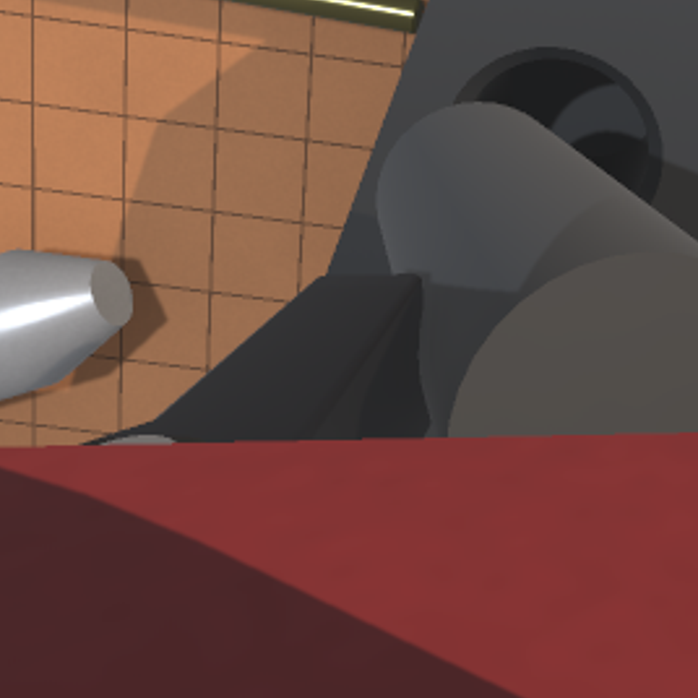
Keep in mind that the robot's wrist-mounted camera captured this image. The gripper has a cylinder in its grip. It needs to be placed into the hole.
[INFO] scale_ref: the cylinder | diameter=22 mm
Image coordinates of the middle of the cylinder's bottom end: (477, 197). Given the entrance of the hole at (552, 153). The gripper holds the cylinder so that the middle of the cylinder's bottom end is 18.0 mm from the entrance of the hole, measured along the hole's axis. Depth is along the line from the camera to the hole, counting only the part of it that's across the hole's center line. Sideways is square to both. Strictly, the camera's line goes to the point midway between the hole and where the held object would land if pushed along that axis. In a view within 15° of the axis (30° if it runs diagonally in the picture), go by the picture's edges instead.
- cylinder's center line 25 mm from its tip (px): (507, 242)
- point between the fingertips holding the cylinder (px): (613, 346)
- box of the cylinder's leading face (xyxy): [376, 102, 573, 291]
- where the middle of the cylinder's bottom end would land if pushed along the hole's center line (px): (506, 149)
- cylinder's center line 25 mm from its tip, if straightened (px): (423, 285)
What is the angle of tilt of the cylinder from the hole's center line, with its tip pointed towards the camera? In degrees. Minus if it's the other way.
-17.2
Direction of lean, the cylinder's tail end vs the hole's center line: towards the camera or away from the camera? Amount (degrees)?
17.2° towards
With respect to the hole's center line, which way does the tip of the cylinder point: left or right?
left
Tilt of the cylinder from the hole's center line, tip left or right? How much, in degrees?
11.5° left
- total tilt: 20.6°
